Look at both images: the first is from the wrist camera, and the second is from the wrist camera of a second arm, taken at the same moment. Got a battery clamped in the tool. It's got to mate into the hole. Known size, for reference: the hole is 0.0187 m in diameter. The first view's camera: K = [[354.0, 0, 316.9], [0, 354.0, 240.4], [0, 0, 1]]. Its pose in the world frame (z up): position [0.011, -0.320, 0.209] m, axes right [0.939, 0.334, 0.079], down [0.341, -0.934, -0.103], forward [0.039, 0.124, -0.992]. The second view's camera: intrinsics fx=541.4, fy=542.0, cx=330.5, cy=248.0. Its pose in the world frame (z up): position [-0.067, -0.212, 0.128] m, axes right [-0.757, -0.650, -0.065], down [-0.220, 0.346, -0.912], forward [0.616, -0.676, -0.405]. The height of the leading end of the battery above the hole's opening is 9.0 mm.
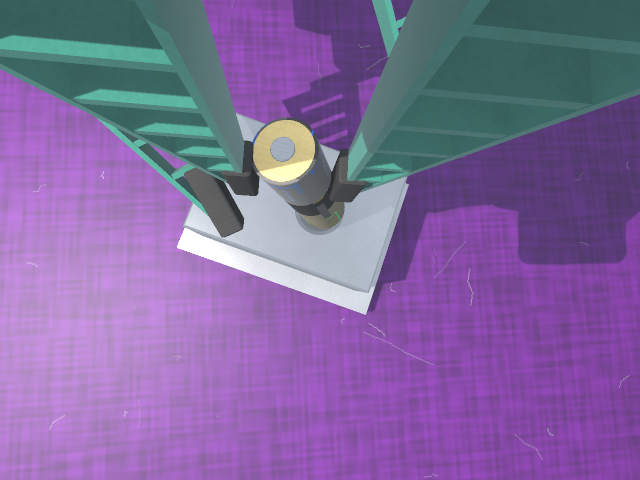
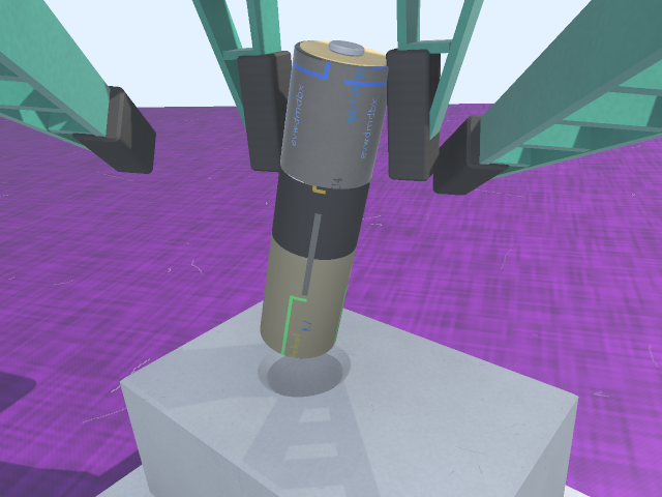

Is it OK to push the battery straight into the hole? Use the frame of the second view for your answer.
No. Swing the battery's top 12° left and 9° farther from the camera, pivoting on its leading end. Shift the battery 0.6 mm right and 1.1 mm closer to the camera. Then slide it straight in.
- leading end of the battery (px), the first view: (323, 208)
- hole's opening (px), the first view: (319, 210)
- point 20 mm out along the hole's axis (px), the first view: (323, 201)
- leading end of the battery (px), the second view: (298, 332)
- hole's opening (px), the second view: (304, 366)
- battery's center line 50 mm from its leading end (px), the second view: (332, 132)
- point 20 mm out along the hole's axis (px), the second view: (296, 294)
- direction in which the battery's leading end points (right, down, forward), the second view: [-0.16, 0.84, 0.51]
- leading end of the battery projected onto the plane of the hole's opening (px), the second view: (301, 364)
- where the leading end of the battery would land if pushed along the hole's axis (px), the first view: (321, 212)
